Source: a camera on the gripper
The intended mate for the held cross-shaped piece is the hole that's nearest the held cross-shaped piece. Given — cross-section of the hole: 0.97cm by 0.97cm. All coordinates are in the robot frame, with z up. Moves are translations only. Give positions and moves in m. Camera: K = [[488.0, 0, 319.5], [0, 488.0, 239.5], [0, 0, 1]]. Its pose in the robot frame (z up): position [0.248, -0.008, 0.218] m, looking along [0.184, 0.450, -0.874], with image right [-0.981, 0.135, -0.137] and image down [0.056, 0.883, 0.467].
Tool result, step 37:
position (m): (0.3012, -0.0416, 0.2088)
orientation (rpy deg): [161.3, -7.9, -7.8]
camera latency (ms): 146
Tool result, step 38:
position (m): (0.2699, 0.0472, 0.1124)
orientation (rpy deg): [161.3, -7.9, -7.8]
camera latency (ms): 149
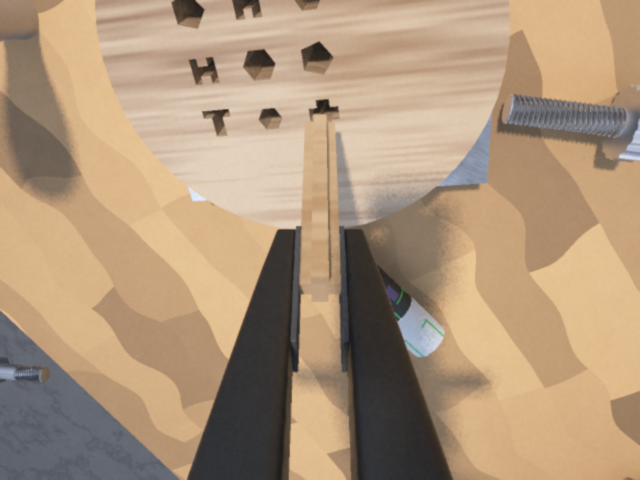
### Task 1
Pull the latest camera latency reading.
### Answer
149 ms

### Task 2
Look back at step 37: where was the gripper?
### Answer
(0.3012, -0.0416, 0.2088)

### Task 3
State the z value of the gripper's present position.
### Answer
0.1124

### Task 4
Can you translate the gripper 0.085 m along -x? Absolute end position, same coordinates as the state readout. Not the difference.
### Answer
(0.1849, 0.0472, 0.1124)

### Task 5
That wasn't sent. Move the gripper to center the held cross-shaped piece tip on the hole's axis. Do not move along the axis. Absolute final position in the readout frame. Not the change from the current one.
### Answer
(0.2698, 0.0472, 0.1124)
